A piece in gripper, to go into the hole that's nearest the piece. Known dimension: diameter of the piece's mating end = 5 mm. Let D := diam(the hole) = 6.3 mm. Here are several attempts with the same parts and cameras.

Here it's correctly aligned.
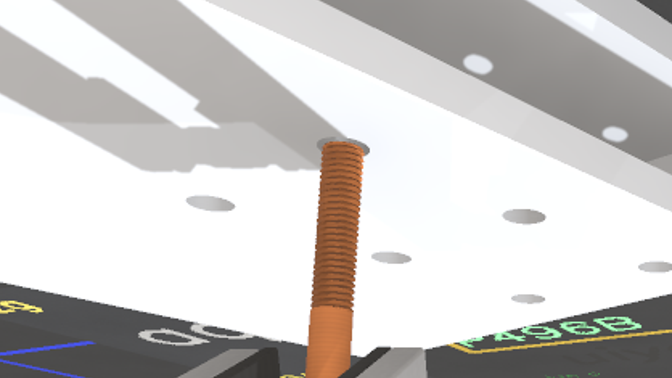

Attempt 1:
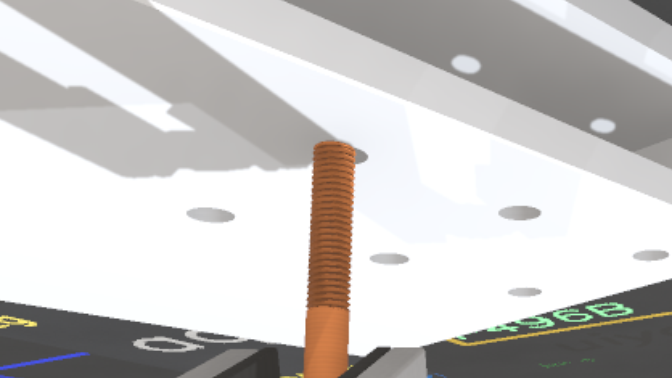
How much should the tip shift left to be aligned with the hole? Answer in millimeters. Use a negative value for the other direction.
-0.8
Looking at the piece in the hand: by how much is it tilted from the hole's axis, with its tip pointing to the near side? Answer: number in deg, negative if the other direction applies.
0
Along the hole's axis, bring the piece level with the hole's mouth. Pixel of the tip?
x=334, y=147
